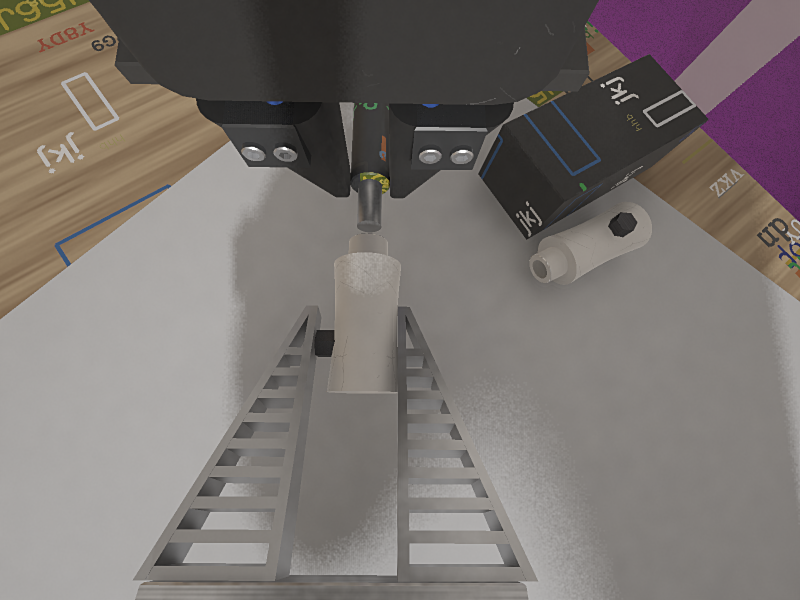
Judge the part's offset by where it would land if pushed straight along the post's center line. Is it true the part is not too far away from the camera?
No
